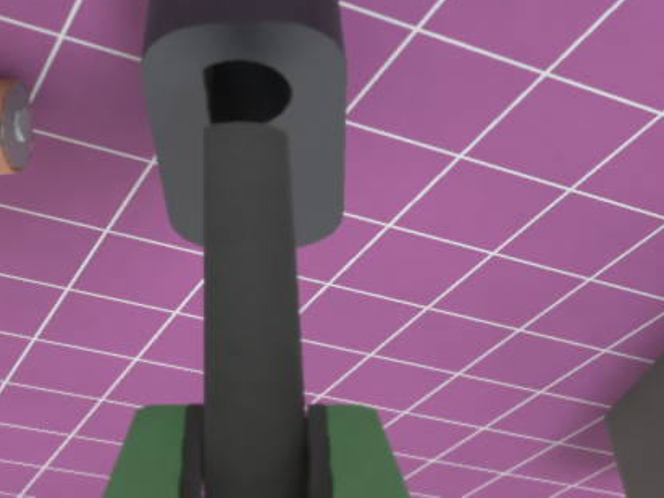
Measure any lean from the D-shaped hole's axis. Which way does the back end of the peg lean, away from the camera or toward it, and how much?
Away from the camera, 17 degrees.
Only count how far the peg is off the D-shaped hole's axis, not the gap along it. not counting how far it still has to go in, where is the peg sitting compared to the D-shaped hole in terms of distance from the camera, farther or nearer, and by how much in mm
nearer, 3 mm
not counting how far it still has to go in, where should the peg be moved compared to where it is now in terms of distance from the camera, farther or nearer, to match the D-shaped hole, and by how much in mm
farther, 3 mm
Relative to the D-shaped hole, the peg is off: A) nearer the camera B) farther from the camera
A
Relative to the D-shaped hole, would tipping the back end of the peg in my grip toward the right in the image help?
No
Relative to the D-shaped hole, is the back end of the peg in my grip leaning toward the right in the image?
Yes
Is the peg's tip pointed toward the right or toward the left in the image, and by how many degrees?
Toward the left, 2°
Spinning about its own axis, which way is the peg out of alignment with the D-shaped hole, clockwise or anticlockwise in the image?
It's out clockwise.
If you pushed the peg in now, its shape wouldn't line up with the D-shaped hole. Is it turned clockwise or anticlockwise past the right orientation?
It's turned clockwise past it.
